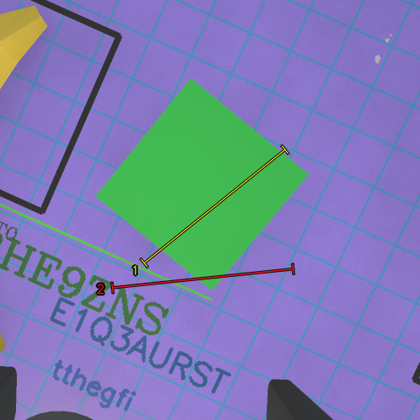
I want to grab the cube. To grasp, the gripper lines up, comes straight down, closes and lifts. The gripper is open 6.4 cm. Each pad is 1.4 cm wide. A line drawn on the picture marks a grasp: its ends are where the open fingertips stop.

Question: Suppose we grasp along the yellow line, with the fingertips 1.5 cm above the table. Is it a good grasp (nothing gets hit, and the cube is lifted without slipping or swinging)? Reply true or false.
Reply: true
